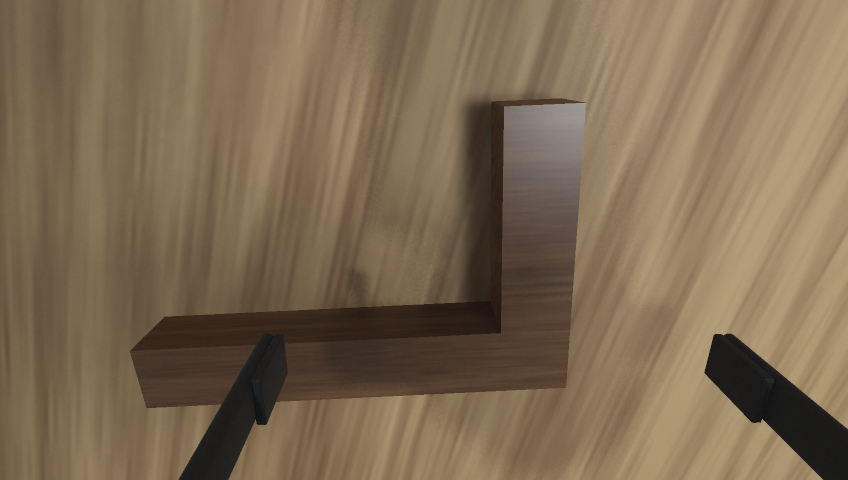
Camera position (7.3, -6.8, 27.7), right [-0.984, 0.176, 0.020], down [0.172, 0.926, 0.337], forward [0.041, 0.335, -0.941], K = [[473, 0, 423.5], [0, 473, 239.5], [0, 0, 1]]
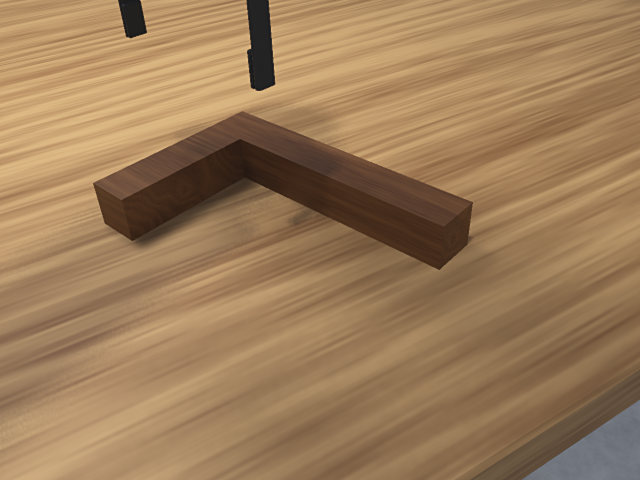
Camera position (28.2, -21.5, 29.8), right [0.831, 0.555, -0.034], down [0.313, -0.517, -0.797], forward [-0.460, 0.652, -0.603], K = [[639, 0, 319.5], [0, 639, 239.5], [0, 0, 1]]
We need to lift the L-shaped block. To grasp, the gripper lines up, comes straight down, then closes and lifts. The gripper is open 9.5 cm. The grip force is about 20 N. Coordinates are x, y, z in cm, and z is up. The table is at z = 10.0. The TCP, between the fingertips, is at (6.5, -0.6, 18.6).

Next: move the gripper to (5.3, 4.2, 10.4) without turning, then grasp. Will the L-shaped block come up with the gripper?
No

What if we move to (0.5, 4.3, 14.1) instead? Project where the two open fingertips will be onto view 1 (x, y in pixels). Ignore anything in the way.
(529, 371) and (802, 370)

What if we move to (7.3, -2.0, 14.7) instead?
(280, 242) and (605, 243)

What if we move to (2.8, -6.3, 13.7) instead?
(406, 55) and (745, 60)
